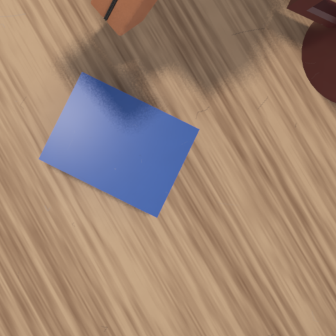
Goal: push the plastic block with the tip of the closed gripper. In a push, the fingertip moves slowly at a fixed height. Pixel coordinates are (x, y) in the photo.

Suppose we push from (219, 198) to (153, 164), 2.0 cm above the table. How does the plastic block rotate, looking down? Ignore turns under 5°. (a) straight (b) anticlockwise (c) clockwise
a
